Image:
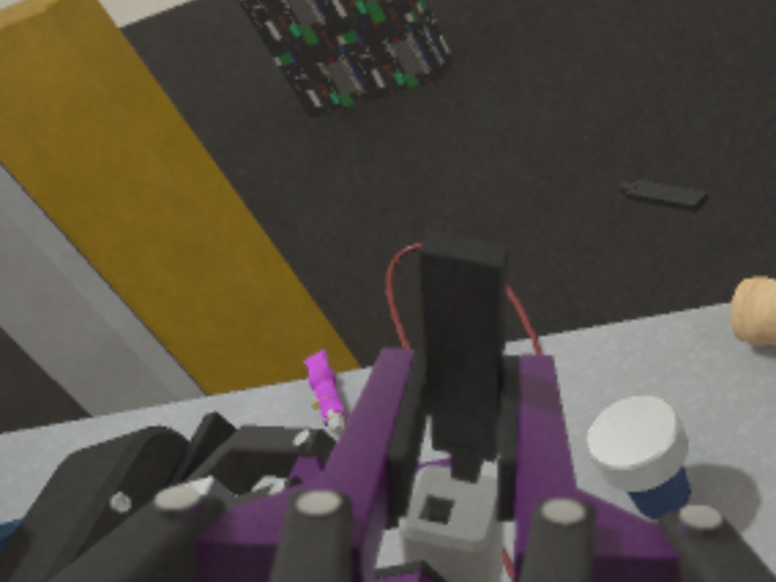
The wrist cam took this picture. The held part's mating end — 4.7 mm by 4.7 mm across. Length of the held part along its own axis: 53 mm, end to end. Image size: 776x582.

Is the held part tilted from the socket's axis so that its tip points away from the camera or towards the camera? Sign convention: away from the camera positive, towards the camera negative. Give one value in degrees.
+2

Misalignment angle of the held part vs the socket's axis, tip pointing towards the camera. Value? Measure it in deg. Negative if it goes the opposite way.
-2

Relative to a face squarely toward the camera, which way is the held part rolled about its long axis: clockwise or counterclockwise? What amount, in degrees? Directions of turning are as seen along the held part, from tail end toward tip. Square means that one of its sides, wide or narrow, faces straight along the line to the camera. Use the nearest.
Can't tell exactly from this view: probably between 20° clockwise and 10° counterclockwise. I'd look again from closer, or from another side.

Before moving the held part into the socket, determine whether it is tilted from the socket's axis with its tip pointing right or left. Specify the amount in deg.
0°

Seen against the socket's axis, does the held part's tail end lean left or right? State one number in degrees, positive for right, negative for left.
0

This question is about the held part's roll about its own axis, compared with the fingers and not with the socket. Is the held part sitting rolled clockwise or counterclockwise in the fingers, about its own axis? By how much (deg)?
Hard to tell from this view: probably between 24° clockwise and 7° counterclockwise. A closer look or another angle would help.

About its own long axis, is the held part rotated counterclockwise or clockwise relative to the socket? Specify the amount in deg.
Can't tell exactly from this view: somewhere between 23° clockwise and 8° counterclockwise. I'd look again from closer, or from another side.

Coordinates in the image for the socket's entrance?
(437, 509)

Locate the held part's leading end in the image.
(467, 471)

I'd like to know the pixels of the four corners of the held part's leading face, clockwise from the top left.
(458, 457), (483, 463), (476, 484), (450, 479)

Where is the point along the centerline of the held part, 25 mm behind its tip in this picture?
(465, 381)

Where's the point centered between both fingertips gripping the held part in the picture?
(467, 378)

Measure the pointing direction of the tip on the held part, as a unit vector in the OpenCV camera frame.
[-0.05, 0.64, 0.77]

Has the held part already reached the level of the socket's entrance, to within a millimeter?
No

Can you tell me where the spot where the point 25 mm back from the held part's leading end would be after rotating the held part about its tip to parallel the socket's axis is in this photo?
(467, 377)

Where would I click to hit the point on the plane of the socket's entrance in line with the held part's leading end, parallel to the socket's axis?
(467, 508)
